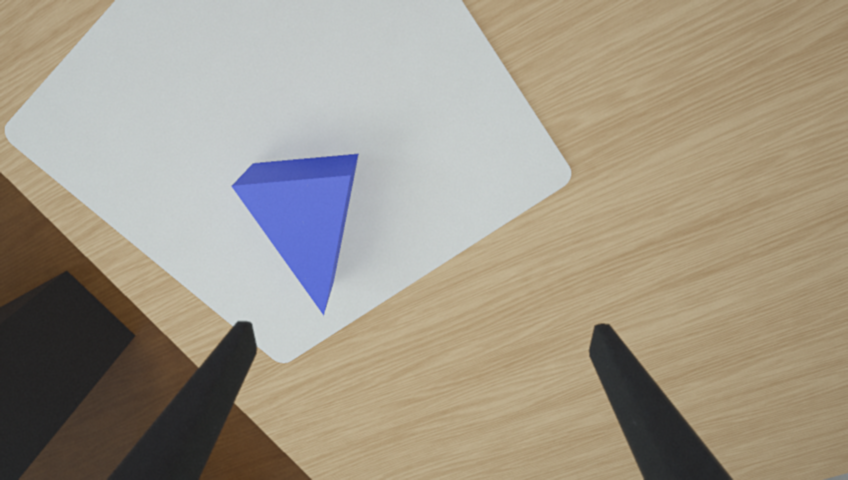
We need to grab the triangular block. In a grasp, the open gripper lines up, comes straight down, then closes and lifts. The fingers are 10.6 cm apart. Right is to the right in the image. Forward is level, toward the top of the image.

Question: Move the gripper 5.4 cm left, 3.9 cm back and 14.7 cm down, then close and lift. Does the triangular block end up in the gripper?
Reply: Yes.

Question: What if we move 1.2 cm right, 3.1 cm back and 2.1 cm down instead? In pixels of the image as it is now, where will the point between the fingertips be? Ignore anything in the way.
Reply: (453, 364)

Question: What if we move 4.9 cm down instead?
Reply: (423, 257)

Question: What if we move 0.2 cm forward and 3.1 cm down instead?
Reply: (423, 277)

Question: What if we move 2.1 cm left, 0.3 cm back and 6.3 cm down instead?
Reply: (376, 246)

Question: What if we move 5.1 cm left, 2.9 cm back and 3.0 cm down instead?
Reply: (297, 343)

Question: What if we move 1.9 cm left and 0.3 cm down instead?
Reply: (365, 331)

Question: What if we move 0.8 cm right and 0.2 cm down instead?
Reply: (448, 333)
